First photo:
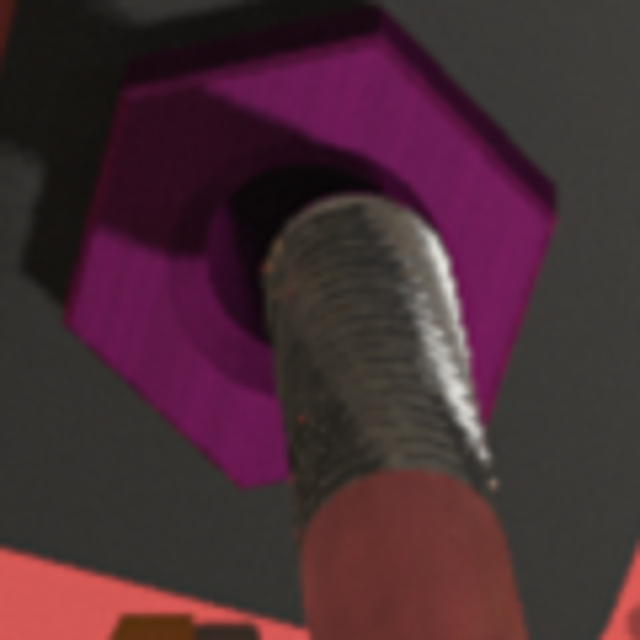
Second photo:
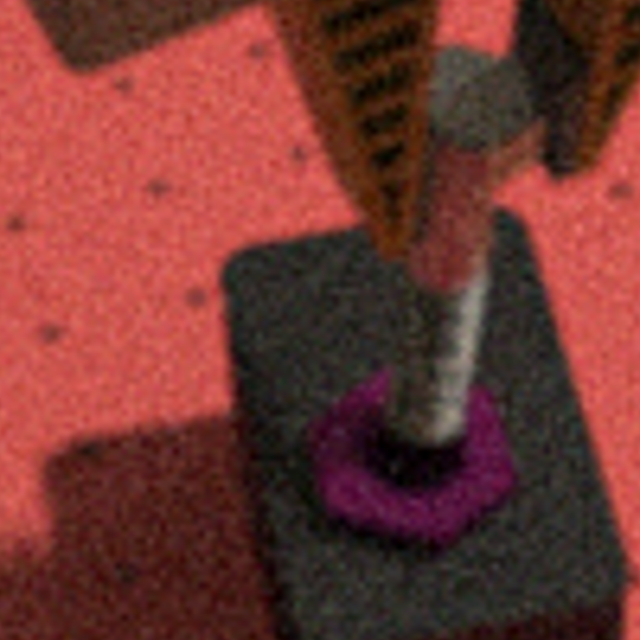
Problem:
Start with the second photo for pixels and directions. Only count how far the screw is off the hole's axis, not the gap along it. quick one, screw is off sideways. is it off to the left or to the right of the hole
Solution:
to the right
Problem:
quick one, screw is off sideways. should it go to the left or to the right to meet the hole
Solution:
to the left
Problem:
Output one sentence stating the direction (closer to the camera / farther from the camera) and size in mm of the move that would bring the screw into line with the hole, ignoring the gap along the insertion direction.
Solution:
Move it 2.2 mm closer to the camera.
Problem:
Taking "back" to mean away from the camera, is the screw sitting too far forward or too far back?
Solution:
too far back
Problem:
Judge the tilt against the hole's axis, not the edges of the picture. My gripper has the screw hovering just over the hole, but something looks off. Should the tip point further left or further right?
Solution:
Further right.
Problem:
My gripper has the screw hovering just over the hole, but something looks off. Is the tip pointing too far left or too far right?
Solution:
Too far left.
